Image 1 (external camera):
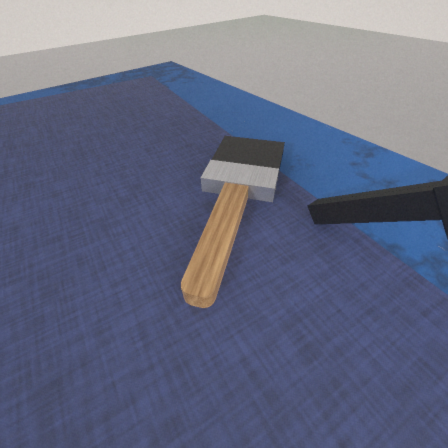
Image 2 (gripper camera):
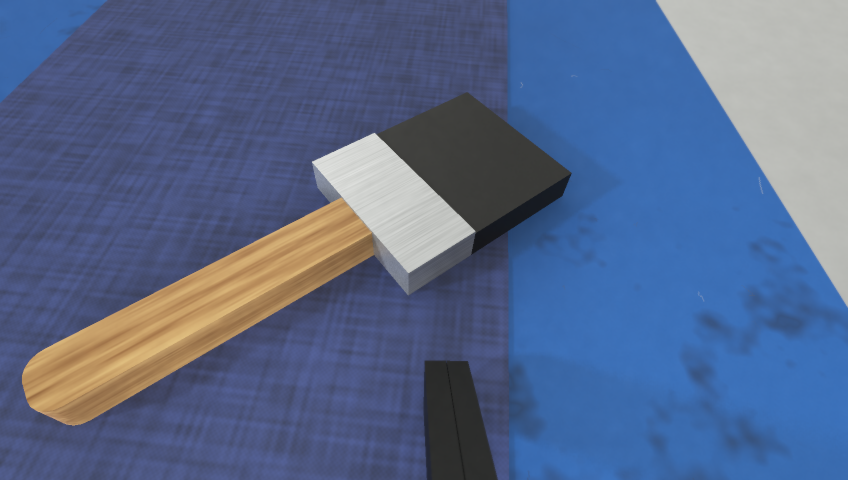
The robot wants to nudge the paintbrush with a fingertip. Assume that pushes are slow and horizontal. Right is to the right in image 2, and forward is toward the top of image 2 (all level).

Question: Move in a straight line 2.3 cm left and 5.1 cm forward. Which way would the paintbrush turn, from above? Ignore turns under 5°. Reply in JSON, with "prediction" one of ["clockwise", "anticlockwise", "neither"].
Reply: {"prediction": "neither"}
